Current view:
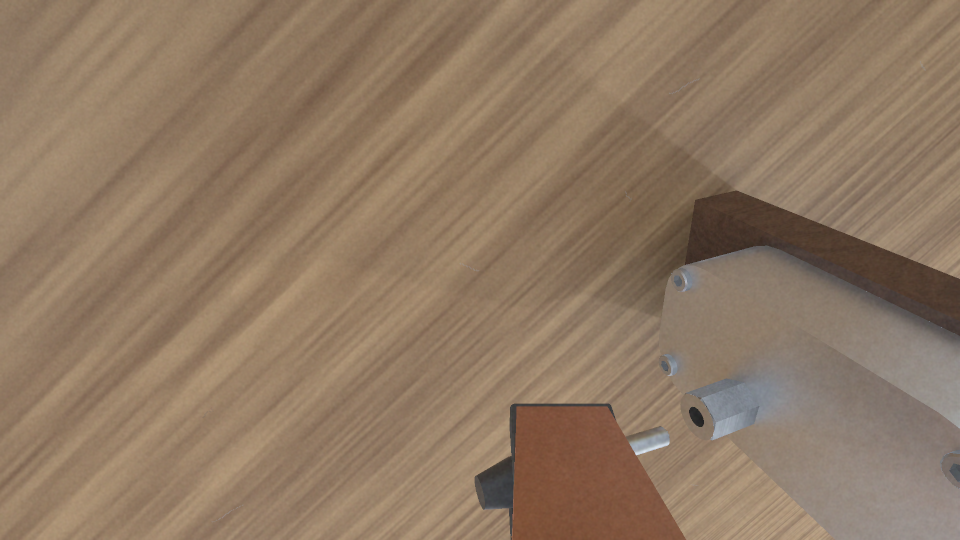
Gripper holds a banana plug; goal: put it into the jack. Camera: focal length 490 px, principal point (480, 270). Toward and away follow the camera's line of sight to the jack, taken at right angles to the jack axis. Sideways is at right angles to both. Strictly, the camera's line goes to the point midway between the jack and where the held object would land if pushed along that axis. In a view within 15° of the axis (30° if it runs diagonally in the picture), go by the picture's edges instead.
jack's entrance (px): (696, 416)
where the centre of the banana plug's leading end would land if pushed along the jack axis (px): (698, 422)
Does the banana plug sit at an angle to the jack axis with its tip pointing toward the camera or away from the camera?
away
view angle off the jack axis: 57 degrees
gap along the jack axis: 8.5 mm
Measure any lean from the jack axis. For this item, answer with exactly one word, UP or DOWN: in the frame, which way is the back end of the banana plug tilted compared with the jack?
UP
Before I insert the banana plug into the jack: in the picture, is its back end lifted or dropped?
Lifted
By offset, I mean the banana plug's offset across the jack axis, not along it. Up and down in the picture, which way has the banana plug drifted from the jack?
Down
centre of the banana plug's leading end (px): (665, 435)
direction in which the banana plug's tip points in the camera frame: [0.94, -0.16, 0.29]
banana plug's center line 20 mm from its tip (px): (580, 461)
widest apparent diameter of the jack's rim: 22 px
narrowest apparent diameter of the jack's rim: 11 px
